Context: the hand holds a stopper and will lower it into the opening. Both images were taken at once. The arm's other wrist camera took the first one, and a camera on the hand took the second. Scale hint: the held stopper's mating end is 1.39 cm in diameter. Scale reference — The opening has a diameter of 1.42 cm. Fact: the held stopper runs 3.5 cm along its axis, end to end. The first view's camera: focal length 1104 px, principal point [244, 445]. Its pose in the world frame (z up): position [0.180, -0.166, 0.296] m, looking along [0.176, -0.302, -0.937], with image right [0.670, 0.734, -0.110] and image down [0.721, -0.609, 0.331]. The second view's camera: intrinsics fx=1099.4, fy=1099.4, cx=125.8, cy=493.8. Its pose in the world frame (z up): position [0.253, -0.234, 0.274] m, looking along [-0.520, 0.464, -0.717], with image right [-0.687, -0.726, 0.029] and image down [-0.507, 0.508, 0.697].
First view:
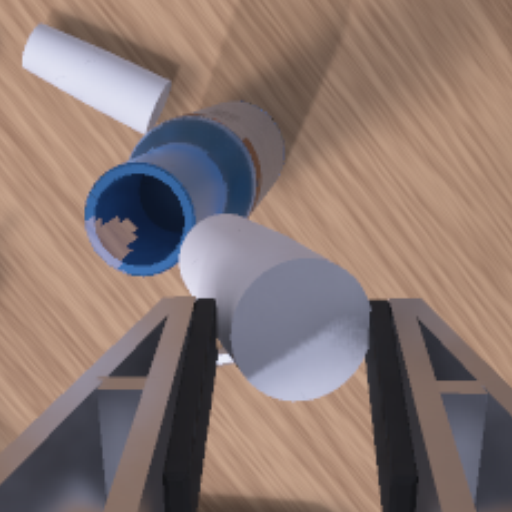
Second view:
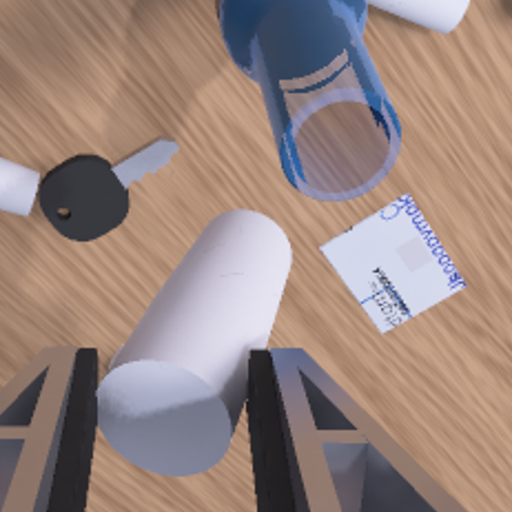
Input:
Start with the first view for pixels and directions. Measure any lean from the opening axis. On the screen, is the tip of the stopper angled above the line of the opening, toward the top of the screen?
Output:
Yes

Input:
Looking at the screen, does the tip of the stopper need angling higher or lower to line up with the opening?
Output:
Lower

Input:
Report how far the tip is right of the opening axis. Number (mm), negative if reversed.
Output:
16.9

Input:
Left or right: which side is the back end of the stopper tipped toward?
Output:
Right

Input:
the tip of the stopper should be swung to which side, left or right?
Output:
right
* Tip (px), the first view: [224, 259]
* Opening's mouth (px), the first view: [139, 220]
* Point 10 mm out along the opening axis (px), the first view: [125, 230]
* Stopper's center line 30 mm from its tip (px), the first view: [288, 318]
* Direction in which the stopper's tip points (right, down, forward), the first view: [-0.24, -0.35, 0.90]
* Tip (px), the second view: [245, 253]
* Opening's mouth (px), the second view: [340, 148]
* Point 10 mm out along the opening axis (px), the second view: [353, 182]
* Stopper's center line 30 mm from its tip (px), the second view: [176, 391]
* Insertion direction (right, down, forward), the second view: [-0.03, -0.70, 0.72]
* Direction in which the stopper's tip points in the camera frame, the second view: [0.32, -0.64, 0.70]
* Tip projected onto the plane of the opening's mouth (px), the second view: [224, 146]
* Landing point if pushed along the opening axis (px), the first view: [248, 227]
